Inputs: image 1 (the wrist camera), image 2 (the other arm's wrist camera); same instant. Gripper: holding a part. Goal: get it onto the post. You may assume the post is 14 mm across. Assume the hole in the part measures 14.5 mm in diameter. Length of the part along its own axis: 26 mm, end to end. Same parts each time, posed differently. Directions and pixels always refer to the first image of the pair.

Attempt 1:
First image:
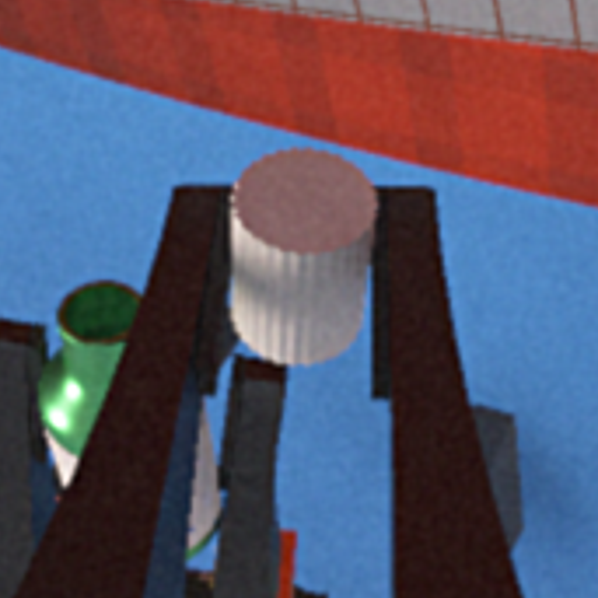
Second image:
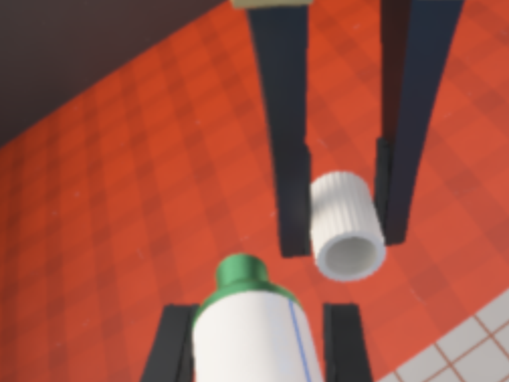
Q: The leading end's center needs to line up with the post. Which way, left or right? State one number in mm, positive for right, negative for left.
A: -29

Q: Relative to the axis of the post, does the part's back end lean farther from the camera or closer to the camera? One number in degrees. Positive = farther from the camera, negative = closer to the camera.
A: -6

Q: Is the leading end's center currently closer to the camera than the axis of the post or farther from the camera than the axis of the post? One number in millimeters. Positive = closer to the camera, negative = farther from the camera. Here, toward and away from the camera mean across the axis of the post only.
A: 7

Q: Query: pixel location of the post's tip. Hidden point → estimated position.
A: [100, 311]

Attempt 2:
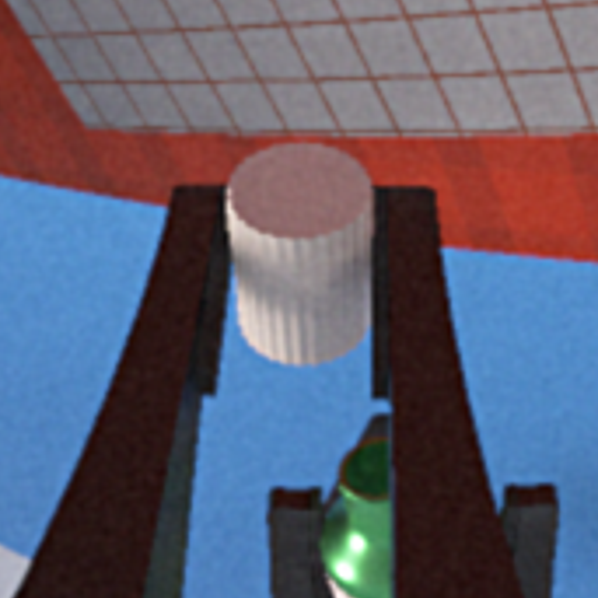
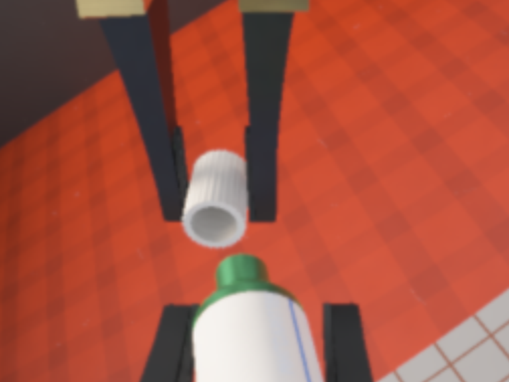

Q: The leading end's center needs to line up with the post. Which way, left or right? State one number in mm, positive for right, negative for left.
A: 4

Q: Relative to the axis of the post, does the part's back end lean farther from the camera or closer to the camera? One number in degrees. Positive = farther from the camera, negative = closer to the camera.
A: -7

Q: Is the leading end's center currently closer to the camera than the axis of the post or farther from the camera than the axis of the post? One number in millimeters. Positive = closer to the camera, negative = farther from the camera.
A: -7

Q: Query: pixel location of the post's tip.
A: [379, 468]

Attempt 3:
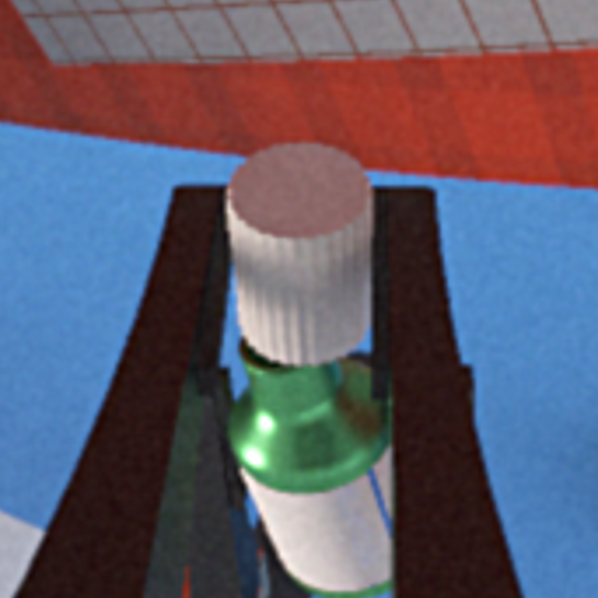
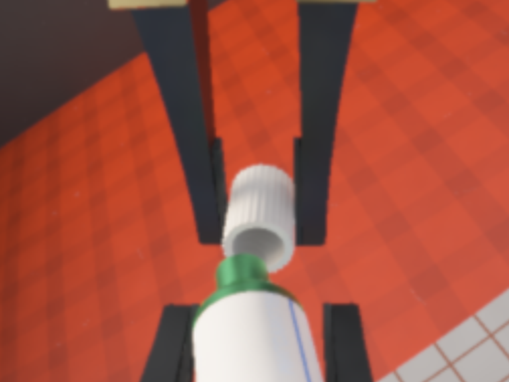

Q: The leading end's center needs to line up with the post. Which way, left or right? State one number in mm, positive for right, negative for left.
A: -4

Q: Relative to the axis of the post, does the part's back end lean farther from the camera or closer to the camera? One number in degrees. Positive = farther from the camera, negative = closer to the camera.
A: -6

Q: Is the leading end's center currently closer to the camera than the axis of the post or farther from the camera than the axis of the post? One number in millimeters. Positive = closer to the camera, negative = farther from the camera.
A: 4

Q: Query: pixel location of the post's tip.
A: [282, 340]

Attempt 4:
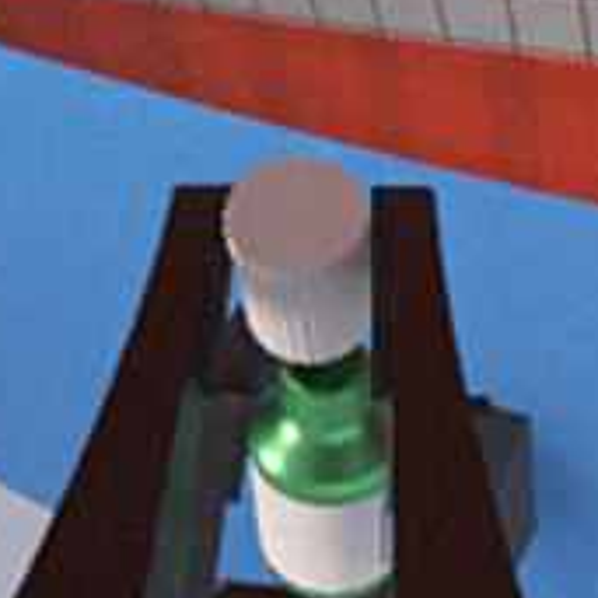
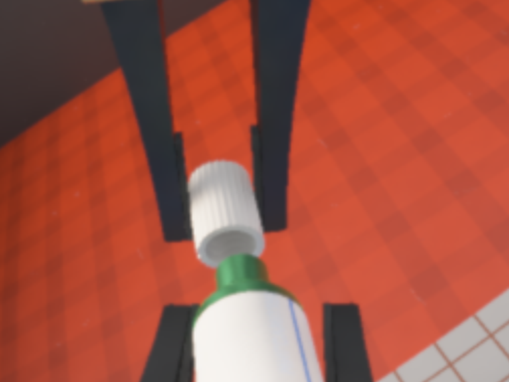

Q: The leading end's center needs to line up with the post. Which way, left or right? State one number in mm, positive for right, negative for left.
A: 2

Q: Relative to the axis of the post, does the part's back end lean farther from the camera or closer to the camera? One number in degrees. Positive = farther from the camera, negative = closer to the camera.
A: -12

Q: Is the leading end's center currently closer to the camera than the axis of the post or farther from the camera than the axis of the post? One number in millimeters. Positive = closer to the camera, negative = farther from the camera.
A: -1

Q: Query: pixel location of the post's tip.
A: [326, 361]
